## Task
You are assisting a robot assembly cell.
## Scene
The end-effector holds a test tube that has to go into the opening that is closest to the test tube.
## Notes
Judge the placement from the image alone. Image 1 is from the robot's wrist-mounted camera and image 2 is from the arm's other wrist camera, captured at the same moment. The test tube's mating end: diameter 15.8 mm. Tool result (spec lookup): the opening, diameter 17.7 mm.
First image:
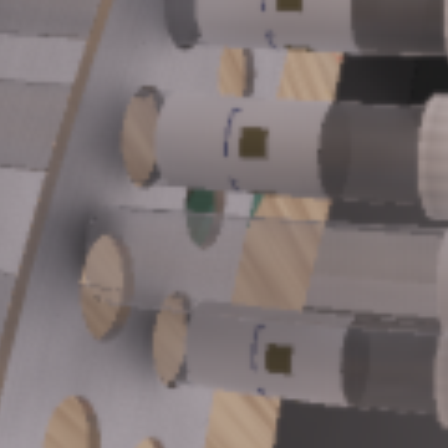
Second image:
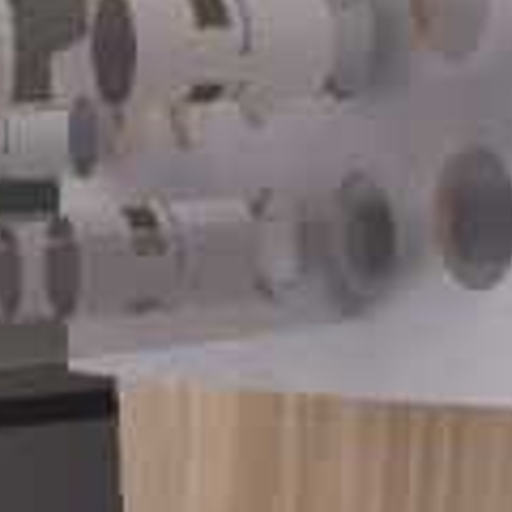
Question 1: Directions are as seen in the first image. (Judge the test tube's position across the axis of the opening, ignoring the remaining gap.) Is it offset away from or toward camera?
Toward
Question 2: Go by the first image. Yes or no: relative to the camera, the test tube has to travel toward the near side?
No
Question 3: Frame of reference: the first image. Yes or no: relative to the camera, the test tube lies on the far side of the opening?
No
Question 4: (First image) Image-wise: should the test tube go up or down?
Down
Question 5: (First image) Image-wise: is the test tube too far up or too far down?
Too far up
